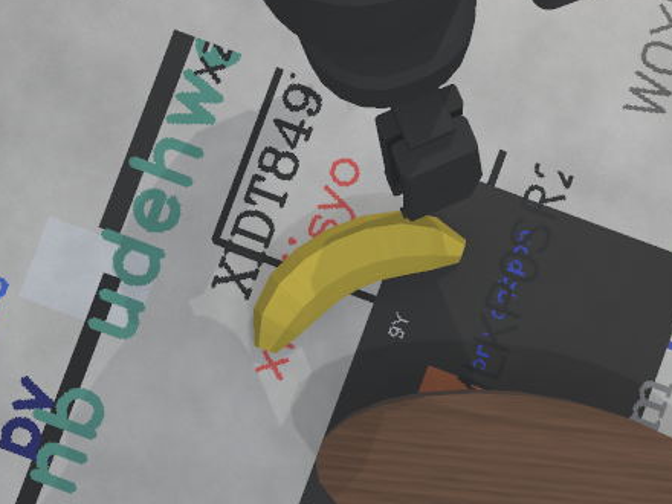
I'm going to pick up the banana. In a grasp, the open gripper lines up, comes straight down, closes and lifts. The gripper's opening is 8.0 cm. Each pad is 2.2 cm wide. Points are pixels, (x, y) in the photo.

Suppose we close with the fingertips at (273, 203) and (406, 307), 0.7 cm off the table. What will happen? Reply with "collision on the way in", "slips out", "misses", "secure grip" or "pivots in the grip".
secure grip
